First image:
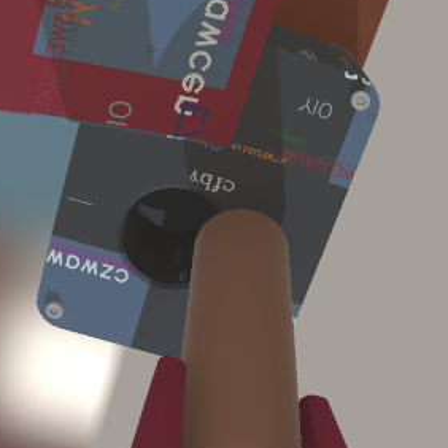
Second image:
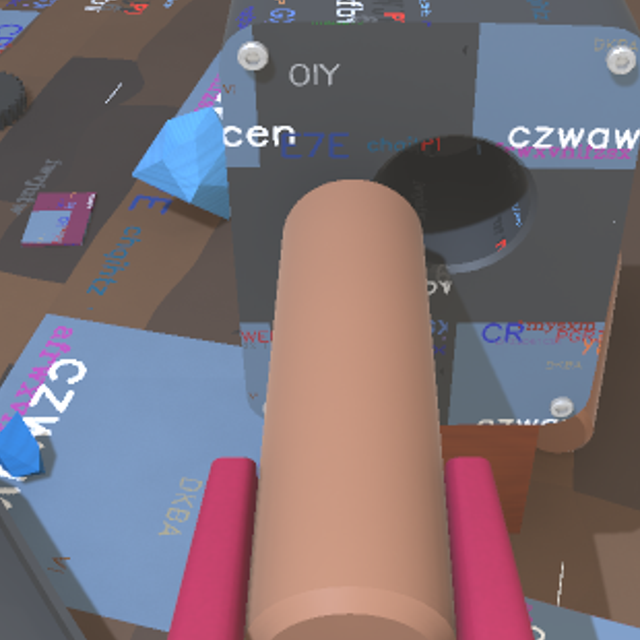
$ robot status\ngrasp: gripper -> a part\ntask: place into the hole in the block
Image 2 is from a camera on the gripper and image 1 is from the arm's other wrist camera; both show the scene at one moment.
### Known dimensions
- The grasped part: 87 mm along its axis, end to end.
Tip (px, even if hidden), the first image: [241, 246]
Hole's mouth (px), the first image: [173, 238]
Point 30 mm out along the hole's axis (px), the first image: [165, 293]
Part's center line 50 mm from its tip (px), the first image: [238, 368]
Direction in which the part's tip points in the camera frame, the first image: [0.02, -0.56, 0.82]
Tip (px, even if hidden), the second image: [352, 233]
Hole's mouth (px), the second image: [452, 207]
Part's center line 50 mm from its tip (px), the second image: [351, 437]
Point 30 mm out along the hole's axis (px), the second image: [466, 327]
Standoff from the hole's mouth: 2.2 mm
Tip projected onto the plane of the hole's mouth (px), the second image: [352, 225]
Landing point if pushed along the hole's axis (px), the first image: [241, 243]

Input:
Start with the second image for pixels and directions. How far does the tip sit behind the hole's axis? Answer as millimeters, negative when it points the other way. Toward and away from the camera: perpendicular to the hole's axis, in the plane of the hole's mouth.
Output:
+2.7

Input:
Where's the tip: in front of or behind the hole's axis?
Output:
Behind

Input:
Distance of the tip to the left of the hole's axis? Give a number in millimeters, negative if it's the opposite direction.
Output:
+17.1

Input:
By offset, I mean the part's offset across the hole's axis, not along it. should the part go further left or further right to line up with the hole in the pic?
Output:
further right

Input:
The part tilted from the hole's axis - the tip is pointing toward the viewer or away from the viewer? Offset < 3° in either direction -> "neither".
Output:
Away

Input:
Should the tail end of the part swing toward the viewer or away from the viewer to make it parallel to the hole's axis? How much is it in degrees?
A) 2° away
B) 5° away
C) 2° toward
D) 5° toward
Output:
B
